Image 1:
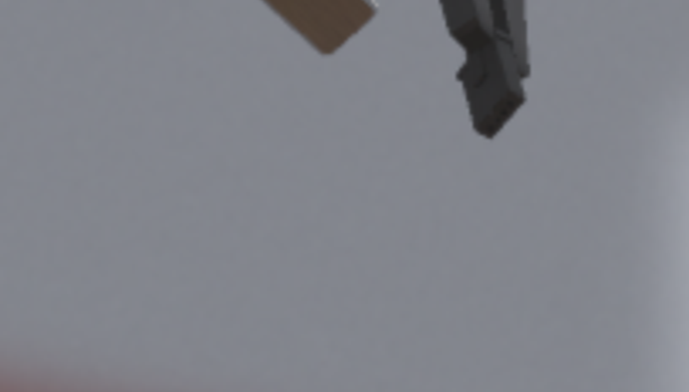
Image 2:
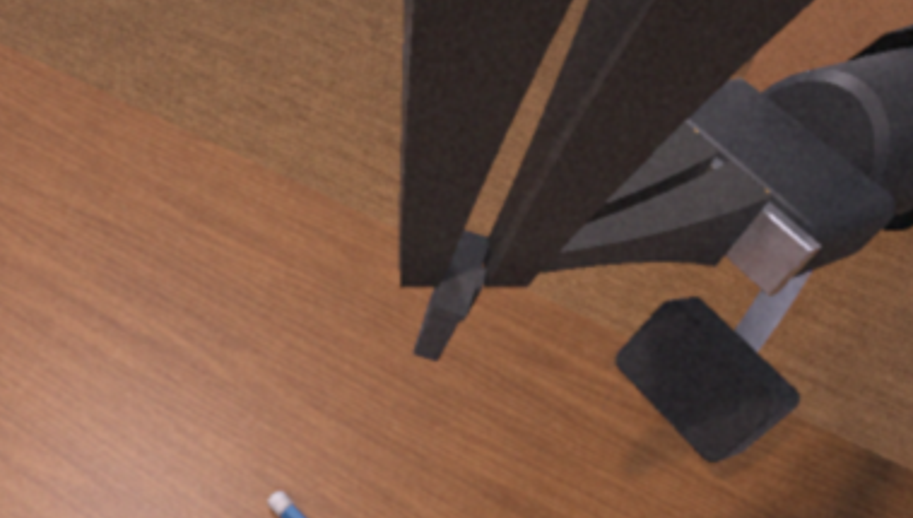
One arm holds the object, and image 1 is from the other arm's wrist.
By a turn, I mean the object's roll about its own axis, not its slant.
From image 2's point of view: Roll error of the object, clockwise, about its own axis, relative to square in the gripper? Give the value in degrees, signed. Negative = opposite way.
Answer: +18
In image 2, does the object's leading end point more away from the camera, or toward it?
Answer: away
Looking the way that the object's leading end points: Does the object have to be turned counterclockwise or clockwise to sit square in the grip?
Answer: counterclockwise
